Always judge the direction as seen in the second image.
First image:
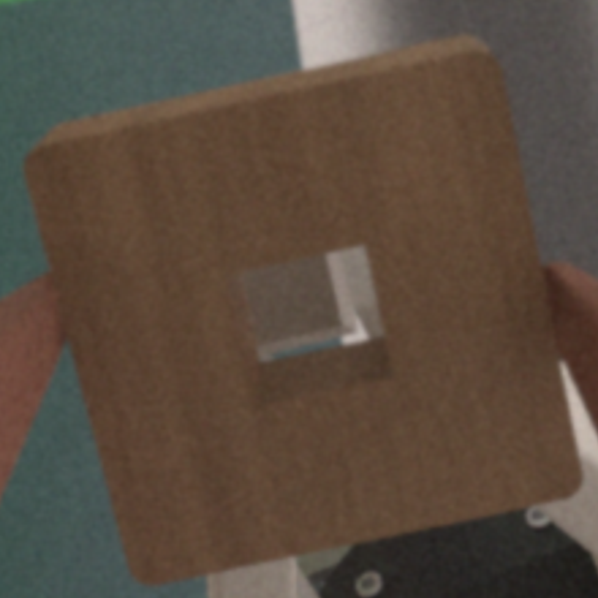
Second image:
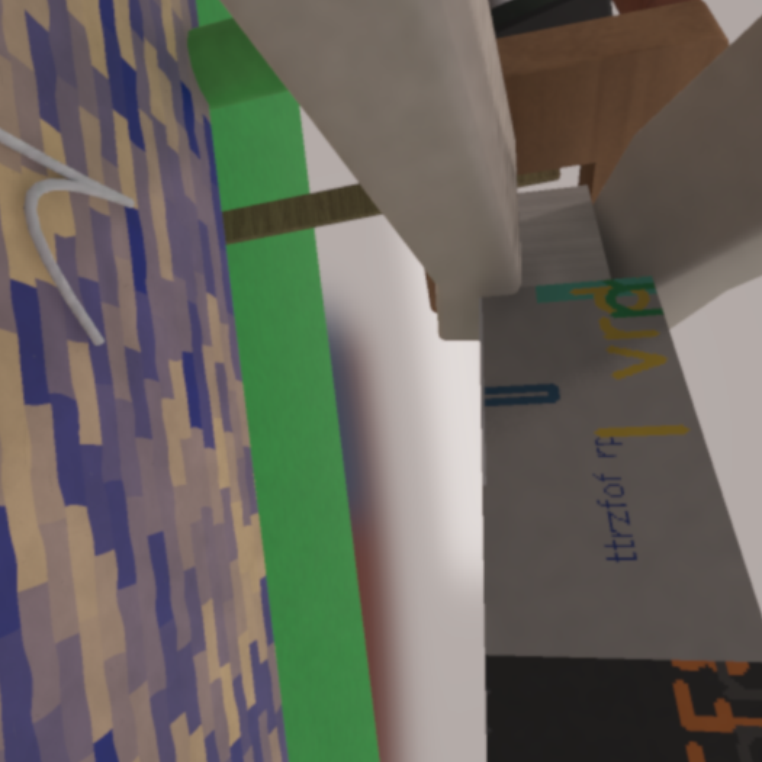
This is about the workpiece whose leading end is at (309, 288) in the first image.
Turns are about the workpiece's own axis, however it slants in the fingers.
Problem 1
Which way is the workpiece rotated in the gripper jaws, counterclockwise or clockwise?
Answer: clockwise
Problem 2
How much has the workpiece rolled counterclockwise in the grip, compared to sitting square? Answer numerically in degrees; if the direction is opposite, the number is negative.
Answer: -12
